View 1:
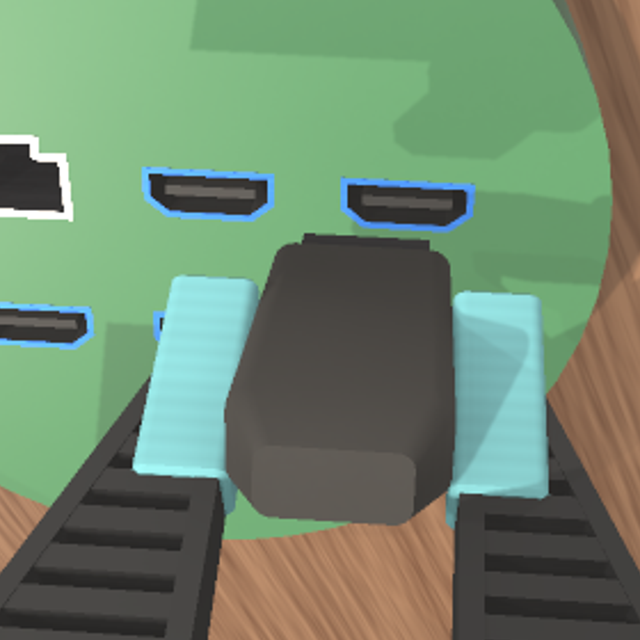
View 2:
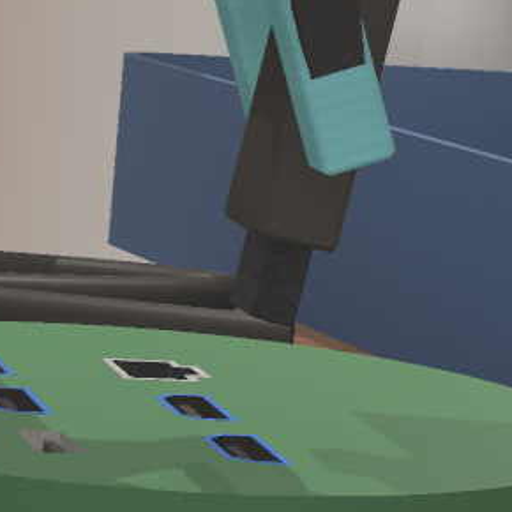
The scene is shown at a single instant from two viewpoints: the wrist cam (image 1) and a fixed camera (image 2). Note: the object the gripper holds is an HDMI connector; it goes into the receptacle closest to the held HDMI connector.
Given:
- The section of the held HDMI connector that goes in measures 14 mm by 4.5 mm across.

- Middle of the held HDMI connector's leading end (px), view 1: (366, 254)
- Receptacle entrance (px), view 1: (406, 205)
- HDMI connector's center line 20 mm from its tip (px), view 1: (355, 331)
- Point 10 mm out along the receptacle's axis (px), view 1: (404, 247)
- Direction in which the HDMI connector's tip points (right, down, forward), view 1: [0.05, -0.36, 0.93]
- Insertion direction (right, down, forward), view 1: [0.06, -0.51, 0.86]
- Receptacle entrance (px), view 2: (243, 448)
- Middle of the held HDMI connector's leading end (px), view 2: (258, 313)
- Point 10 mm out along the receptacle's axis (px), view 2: (251, 358)
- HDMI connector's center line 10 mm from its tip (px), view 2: (280, 225)
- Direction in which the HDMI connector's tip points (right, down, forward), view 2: [-0.25, 0.97, 0.02]
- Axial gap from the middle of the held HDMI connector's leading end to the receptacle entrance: 14.3 mm
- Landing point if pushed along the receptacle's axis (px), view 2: (247, 441)
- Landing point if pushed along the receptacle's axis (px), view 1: (372, 193)
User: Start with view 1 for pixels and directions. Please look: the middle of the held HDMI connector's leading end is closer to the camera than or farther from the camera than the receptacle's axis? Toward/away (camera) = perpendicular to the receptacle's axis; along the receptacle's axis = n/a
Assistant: Closer
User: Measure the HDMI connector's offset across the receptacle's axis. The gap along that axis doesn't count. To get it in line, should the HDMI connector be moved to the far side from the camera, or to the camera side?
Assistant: To the far side from the camera, 1.3 mm.
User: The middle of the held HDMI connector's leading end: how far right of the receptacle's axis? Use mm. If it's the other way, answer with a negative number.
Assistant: -4.3
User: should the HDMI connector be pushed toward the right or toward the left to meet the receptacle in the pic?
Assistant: toward the right
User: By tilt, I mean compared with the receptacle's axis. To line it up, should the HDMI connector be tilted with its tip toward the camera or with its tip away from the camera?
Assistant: Tilt it 10° with its tip toward the camera.
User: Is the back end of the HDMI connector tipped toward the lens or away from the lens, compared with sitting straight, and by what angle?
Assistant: Toward the lens, 10°
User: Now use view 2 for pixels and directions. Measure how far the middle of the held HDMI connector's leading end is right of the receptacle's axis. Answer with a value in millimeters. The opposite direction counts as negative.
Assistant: +0.4
